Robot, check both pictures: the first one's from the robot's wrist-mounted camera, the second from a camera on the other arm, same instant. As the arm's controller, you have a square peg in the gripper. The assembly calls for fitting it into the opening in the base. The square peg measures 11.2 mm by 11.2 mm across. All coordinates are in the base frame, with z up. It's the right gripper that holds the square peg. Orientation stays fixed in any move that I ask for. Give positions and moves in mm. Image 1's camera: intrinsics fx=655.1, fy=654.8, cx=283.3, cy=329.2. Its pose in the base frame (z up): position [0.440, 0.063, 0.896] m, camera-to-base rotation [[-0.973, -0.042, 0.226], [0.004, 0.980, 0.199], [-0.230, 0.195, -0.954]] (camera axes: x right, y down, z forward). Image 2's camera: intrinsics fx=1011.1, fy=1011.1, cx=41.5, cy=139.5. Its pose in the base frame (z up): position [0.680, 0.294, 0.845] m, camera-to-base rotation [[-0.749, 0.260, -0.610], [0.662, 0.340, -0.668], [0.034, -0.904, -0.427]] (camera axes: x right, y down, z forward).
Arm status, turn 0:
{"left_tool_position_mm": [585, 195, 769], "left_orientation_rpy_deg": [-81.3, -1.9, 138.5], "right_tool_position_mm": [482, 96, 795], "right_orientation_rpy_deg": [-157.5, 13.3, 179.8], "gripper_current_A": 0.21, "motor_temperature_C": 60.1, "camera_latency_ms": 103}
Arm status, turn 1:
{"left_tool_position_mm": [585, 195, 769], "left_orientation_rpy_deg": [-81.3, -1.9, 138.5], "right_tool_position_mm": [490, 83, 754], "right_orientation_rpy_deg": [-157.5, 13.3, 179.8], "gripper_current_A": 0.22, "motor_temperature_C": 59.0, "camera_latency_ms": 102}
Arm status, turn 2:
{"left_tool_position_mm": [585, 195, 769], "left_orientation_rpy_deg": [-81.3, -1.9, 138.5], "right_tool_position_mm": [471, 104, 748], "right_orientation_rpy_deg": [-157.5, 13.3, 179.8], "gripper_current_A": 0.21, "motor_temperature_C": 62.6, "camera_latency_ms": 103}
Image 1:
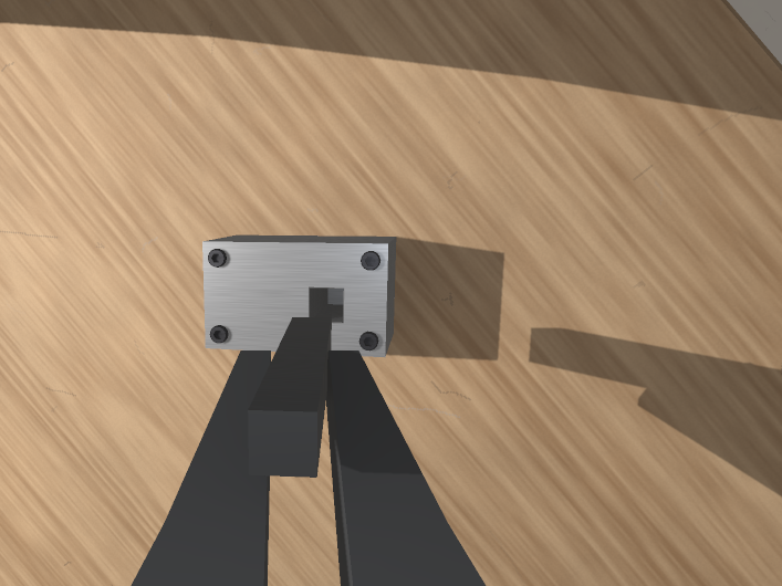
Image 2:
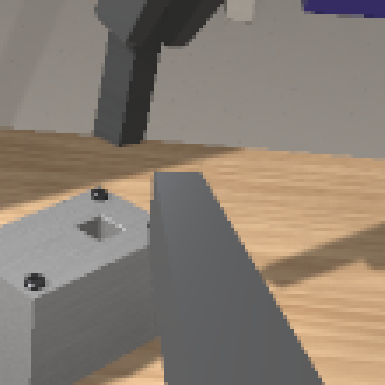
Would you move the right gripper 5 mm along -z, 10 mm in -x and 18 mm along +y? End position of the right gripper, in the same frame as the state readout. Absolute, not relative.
[461, 122, 743]
